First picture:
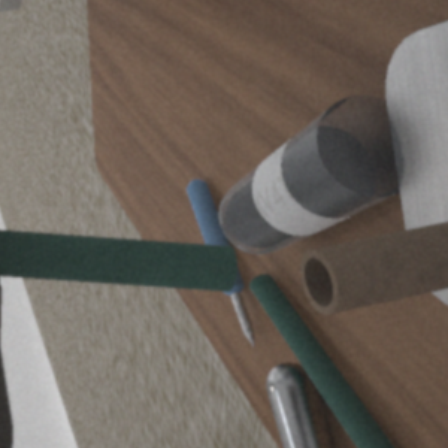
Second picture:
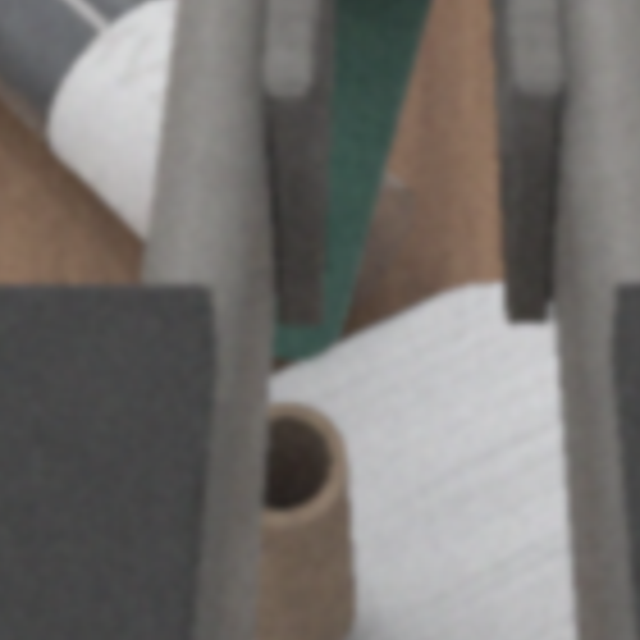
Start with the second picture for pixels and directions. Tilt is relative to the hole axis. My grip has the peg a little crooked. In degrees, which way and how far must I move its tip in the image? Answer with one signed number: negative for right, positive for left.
-12°
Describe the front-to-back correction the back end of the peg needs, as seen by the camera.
Leaning toward the camera
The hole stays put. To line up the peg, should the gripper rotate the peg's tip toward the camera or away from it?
Rotate the tip 9° away from the camera.
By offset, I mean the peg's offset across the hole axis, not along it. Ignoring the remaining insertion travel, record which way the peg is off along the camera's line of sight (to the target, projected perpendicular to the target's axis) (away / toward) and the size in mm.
Away, 6 mm
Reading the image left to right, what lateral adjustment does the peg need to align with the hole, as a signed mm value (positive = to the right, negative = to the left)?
-2 mm
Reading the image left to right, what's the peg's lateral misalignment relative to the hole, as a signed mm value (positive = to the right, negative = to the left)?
+2 mm
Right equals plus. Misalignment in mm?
2 mm
